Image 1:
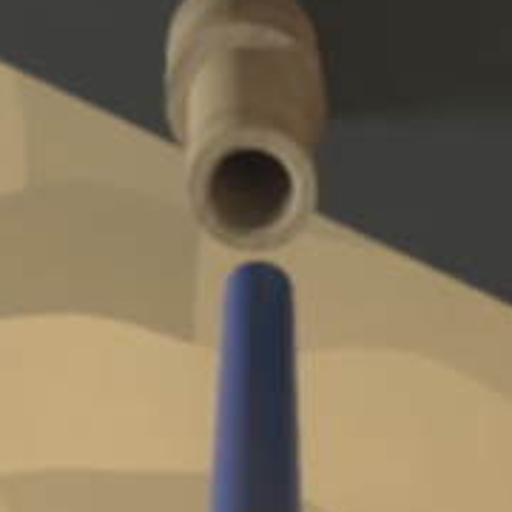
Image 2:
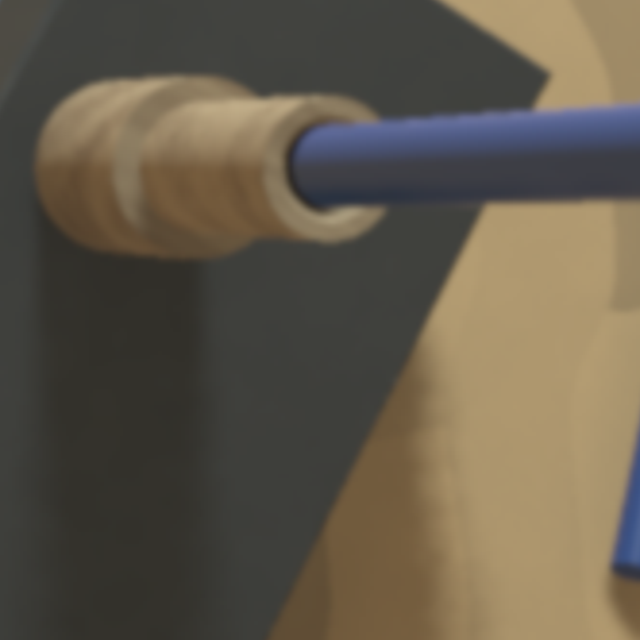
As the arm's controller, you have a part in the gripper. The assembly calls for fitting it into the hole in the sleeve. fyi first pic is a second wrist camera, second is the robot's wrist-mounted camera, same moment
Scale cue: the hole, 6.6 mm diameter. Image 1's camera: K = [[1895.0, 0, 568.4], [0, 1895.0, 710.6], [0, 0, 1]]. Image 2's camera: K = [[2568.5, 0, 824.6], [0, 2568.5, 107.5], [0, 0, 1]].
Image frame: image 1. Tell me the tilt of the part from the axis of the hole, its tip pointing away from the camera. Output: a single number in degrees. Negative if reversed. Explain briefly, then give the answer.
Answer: If it were straight, the part would be seen about 21° from end-on
It's seen about 18° from end-on
Its back end leans 21 - 18 = 3° closer to the camera, so its tip points farther from the camera
So: 3
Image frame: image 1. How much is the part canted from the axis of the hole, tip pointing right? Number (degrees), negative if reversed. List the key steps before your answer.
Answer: Tip at x=259, y=294
30 mm back along its center line: x=256, y=449
If it were straight, that would be at x=271, y=472
The difference has a component of 13.0 px left
At about 16.35 px/mm, that's 13.0 / 16.35 = 0.8 mm
Its back end leans asin(0.8 / 30) = 2° that way, so its tip points right
So: 2
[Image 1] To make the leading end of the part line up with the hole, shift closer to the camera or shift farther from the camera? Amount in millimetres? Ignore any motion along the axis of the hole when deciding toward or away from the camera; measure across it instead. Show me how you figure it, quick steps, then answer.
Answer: Image 1: tip at x=259, y=294, hole at x=252, y=191
Image 2: tip at x=331, y=167, hole at x=331, y=168
Let g be the gap along the axis, d the offset away from image 1's camera, and s the offset to the right in image 1
s ≈ 0.0 mm
In image 1 it looks 7.5 mm out along the axis: 0.31 g + 0.95 d = 7.5
In image 2 it looks 0.0 mm out along the axis: 0.41 g - 0.91 d - 0.01 s = 0.0
Solving: g = 10.2 mm, d = 4.6 mm
So: 4.6 mm closer
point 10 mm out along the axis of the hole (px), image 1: x=255, y=235
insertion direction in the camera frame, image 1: [-0.16, -0.55, 0.82]
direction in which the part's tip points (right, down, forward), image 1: [-0.13, -0.51, 0.85]
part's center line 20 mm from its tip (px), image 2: x=490, y=159
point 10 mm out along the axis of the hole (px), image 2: x=395, y=169
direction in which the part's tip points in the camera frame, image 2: [-0.62, 0.04, 0.78]
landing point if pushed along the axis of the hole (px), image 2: x=268, y=166
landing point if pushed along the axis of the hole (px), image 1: x=255, y=247
